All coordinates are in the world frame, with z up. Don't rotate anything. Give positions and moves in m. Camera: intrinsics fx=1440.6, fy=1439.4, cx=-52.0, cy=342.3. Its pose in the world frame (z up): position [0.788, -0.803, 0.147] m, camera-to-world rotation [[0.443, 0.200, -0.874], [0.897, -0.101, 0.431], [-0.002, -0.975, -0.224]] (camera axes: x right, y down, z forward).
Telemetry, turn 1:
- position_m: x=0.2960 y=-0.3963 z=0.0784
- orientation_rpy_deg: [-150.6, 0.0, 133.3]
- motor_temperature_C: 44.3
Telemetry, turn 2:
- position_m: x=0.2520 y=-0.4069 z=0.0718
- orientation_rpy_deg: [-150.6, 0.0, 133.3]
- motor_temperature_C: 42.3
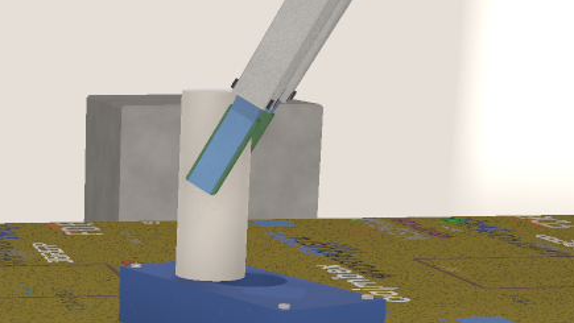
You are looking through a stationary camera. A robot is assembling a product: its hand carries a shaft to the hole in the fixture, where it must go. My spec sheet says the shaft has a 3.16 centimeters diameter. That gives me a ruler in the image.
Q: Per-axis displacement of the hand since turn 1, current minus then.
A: x=-0.0440 y=-0.0106 z=-0.0066
